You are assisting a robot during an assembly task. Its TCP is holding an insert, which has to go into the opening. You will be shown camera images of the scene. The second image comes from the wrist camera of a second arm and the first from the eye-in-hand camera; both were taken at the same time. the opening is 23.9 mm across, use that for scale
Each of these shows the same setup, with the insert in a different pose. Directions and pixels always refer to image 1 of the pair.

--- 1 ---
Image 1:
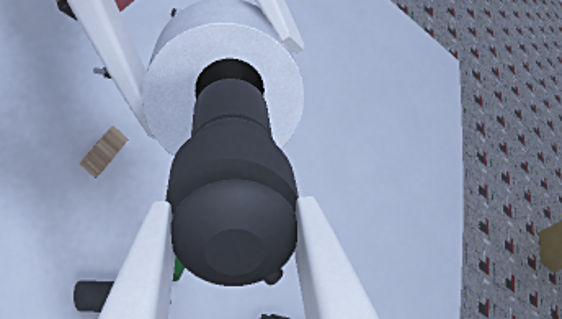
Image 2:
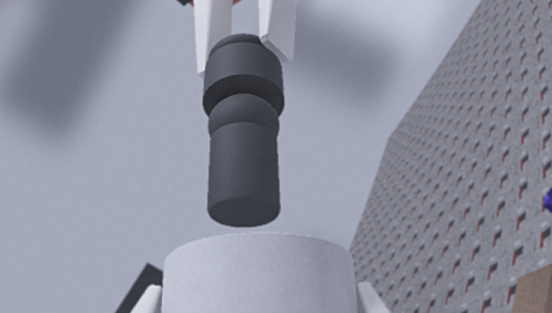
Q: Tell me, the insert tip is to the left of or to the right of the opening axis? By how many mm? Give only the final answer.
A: 0 mm

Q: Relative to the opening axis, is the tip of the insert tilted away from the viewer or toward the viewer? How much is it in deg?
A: 0.0°

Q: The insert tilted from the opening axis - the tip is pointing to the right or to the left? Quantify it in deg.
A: 0.0°

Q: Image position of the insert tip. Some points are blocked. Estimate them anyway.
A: [230, 111]

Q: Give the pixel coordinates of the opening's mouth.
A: [229, 90]

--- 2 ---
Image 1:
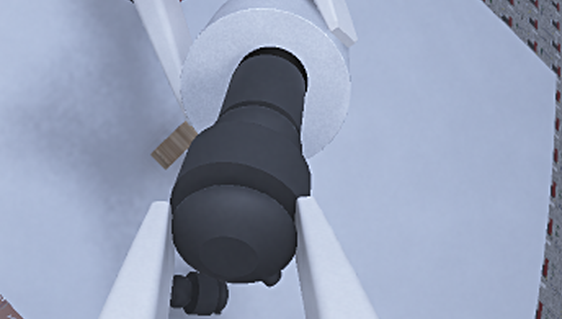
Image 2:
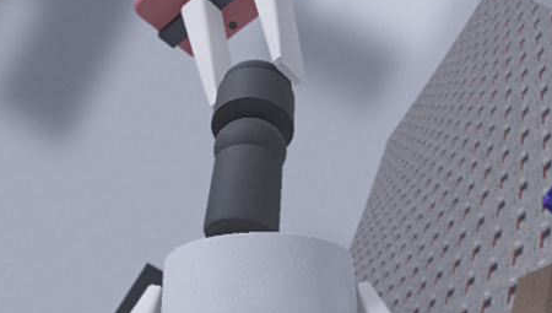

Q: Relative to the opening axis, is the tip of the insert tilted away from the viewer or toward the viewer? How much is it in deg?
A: 8.2° toward

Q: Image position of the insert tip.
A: [268, 86]

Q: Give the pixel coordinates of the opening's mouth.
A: [271, 81]

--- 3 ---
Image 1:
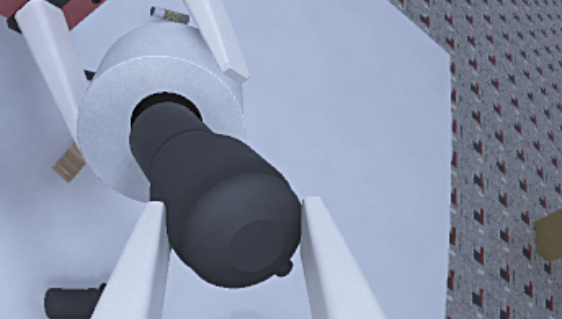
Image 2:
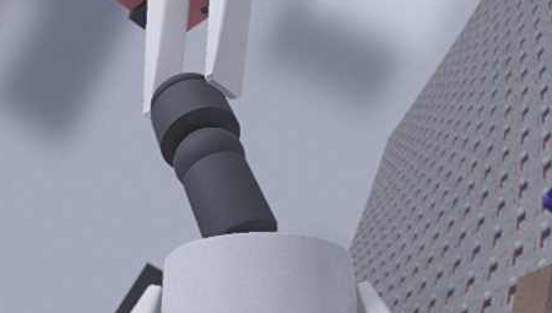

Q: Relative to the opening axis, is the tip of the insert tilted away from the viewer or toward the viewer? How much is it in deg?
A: 12.1° away

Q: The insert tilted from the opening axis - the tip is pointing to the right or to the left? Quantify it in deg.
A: 18.4° left

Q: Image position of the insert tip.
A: [164, 136]

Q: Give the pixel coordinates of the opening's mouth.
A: [166, 125]

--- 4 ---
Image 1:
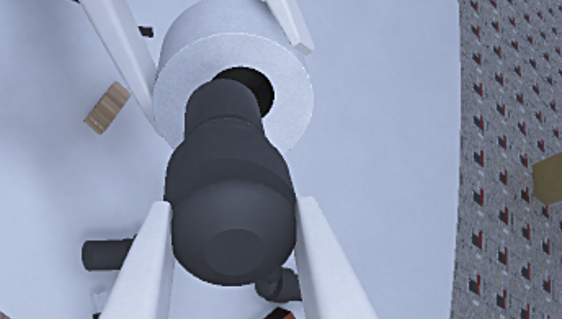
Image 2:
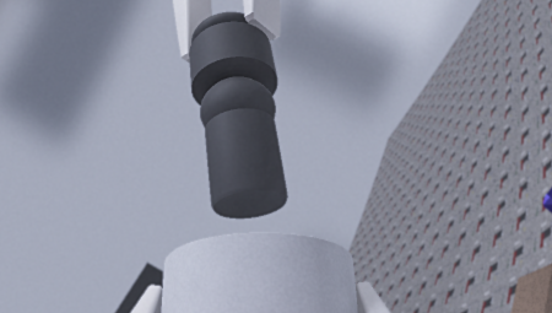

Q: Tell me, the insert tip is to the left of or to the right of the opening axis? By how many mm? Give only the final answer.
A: 6 mm left

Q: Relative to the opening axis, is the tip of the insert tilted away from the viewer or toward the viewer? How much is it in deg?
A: 7.5° away

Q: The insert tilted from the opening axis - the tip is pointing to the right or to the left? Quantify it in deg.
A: 2.2° left

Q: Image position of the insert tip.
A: [222, 111]

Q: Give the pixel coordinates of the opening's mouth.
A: [239, 97]
